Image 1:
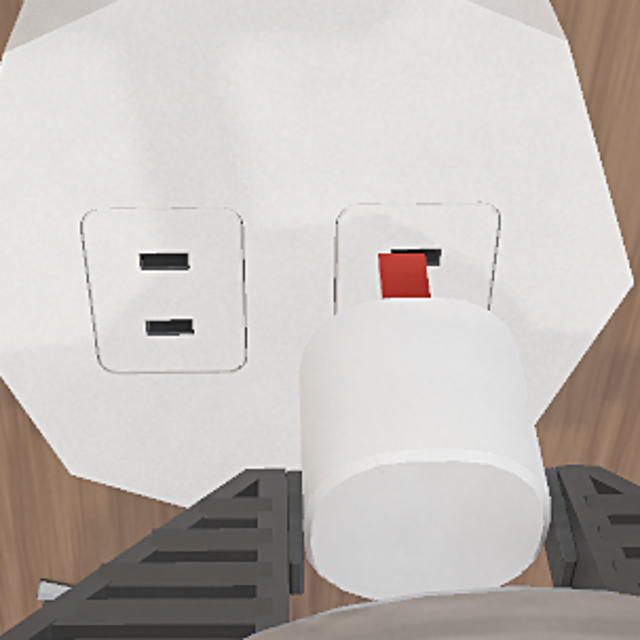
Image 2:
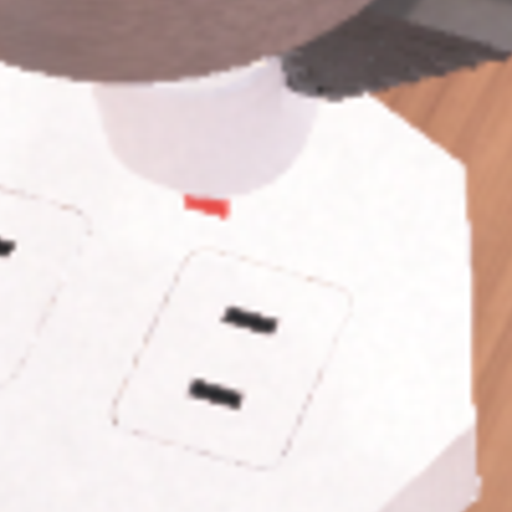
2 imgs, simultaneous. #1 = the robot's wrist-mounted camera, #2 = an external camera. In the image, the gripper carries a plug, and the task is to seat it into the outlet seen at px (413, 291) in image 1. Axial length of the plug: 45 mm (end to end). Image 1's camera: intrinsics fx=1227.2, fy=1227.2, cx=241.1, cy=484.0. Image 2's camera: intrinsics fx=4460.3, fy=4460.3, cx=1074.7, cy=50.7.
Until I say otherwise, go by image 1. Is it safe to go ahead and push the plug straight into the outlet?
Not yet. Tilt the plug's rear end 5° towards the camera, pivoting on its tip. Move the plug 2.3 mm right and 15.5 mm away from the camera. Then slide it straight in.
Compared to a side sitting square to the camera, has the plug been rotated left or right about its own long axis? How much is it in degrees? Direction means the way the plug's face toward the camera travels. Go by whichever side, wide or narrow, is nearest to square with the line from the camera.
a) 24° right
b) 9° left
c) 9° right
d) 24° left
c
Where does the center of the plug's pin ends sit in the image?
(397, 293)
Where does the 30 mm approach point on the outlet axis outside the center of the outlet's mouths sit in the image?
(431, 405)
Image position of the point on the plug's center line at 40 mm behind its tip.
(422, 503)
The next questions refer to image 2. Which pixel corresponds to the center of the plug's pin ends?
(226, 173)
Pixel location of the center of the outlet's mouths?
(233, 357)
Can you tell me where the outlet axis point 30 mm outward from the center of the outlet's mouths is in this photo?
(215, 241)
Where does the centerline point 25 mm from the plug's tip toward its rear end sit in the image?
(205, 82)
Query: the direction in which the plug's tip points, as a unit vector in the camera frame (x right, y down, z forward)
[-0.05, 0.51, 0.86]
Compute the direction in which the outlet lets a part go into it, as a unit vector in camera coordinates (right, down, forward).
[-0.07, 0.58, 0.81]
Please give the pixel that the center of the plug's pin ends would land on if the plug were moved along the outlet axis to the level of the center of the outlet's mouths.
(239, 263)
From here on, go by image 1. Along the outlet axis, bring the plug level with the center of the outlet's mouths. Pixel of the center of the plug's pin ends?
(386, 210)
